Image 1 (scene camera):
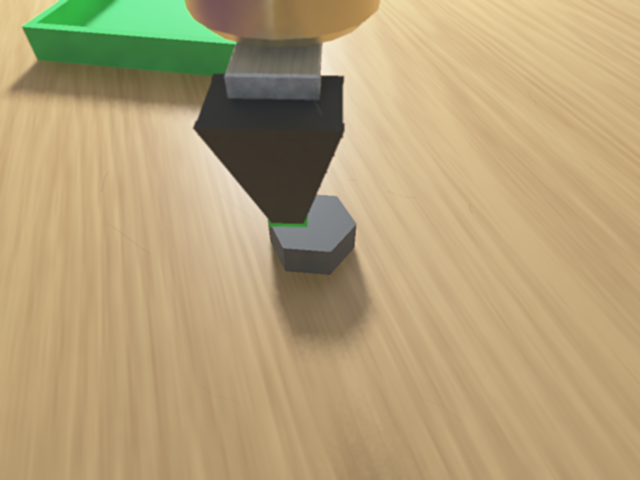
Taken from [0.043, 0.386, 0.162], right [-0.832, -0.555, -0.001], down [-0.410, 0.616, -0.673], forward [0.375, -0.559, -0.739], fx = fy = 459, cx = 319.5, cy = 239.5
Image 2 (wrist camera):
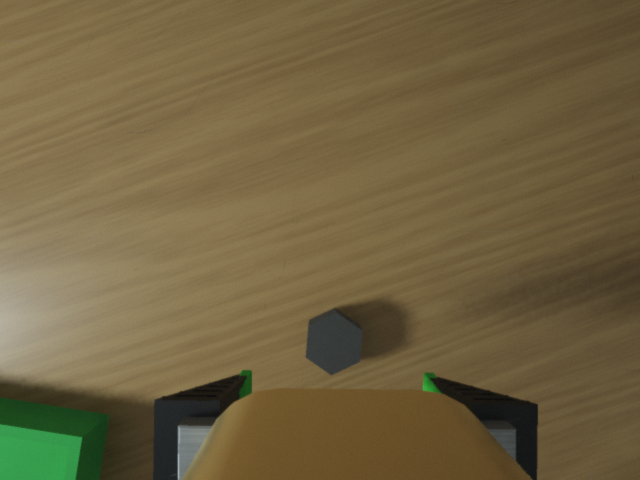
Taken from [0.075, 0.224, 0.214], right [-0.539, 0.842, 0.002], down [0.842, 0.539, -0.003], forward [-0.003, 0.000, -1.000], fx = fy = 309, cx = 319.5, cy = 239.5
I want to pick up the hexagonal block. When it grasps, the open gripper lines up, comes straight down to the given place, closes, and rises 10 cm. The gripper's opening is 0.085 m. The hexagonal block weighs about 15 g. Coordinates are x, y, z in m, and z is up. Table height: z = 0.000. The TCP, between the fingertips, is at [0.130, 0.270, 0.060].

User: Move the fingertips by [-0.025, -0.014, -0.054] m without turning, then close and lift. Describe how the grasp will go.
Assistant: It slips out as the fingers close.

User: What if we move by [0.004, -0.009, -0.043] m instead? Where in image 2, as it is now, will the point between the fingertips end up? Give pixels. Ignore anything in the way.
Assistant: [318, 349]

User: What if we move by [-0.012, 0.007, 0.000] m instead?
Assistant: [362, 369]

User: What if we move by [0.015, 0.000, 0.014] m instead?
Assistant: [321, 426]

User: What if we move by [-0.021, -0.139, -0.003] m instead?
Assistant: [128, 198]

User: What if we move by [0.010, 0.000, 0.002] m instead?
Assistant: [326, 402]

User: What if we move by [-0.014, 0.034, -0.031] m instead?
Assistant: [395, 370]
